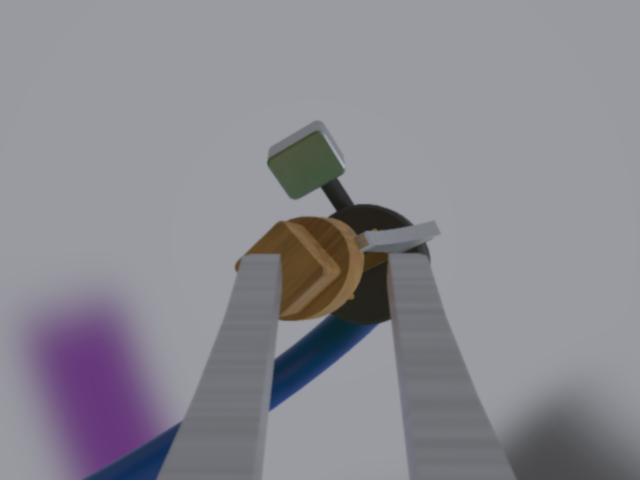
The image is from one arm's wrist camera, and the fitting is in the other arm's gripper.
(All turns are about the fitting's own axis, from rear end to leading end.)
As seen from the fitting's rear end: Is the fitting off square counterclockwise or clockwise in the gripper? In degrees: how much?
Clockwise, 17°
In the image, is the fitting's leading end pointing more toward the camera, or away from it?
Toward
